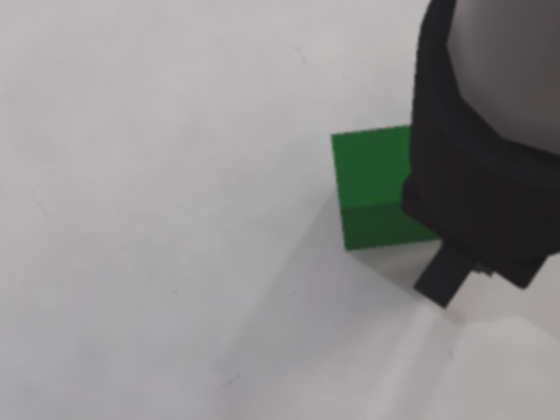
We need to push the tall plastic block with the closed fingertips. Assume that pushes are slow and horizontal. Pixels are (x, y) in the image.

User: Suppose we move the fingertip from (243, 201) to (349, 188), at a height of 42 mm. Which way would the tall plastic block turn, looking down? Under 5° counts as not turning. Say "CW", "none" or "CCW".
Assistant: none

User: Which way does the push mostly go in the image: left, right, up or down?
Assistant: right
